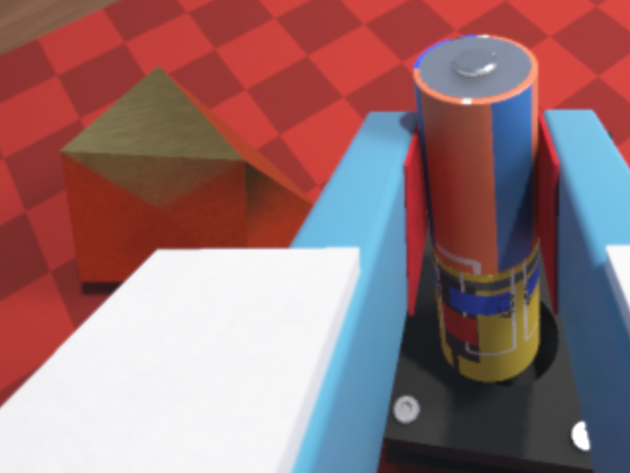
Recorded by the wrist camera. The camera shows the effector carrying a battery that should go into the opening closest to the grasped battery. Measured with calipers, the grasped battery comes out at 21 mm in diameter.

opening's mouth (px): [510, 335]
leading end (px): [490, 337]
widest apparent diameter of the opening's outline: 99 px
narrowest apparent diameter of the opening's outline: 95 px
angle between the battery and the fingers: 68°
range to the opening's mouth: 17.4 cm
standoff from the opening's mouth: 5.7 mm
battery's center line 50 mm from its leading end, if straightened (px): [490, 226]
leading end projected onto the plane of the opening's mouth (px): [490, 347]
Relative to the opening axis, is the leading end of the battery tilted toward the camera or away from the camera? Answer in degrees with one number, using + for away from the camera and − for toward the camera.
-17
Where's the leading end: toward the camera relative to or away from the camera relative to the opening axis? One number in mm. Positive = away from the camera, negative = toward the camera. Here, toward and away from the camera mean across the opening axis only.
-2.8
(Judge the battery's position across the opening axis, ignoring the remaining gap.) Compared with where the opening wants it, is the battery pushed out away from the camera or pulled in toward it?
Pulled in
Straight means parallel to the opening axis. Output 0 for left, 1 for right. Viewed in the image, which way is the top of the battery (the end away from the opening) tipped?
0
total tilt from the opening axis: 17°
